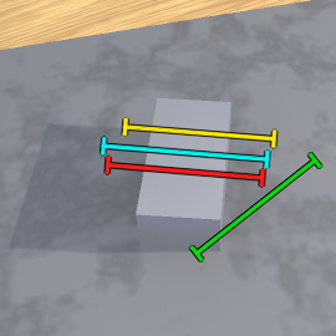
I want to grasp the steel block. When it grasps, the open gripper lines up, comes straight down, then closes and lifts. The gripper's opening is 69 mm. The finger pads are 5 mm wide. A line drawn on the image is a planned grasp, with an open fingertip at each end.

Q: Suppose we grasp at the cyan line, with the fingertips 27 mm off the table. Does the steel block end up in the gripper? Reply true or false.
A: false
